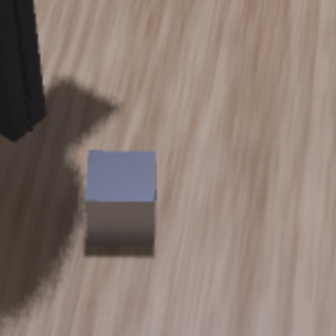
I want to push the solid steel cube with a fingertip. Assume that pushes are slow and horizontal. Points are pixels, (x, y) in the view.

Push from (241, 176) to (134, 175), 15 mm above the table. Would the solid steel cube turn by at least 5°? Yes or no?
Yes
